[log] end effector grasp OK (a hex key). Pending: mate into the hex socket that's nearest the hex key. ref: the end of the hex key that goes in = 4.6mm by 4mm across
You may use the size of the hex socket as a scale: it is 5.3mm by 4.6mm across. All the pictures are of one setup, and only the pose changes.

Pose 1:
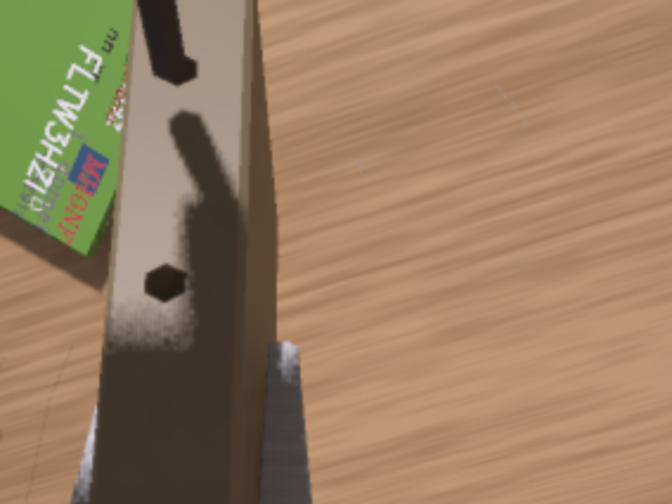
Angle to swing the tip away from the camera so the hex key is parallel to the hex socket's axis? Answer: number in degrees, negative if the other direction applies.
-1.9
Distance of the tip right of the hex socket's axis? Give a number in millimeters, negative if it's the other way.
-1.0
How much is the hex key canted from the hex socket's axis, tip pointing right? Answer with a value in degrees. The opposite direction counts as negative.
-1.1
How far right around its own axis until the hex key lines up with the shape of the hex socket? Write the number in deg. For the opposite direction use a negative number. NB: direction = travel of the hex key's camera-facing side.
-13.3

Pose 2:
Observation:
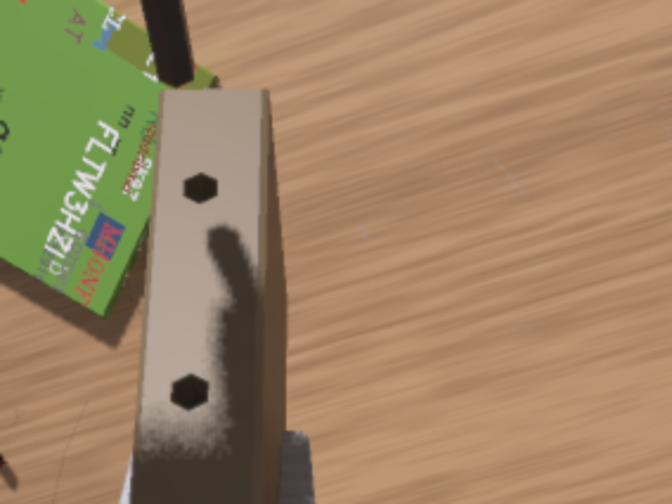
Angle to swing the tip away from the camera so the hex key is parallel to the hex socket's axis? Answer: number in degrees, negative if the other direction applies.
0.0
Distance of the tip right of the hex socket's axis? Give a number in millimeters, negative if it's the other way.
0.0
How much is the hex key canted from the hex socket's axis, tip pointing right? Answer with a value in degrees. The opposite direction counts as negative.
0.0
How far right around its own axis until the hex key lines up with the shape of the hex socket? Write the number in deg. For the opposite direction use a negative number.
0.0

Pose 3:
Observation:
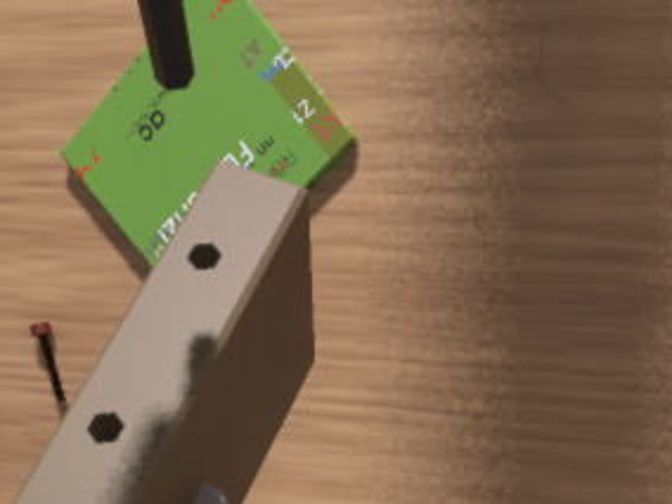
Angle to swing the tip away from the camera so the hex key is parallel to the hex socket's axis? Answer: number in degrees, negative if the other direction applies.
+0.9
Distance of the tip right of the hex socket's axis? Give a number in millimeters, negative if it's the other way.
+1.1
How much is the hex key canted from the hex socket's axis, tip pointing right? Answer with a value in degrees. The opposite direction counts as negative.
-0.7
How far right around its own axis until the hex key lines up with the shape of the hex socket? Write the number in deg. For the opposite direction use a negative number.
-3.7
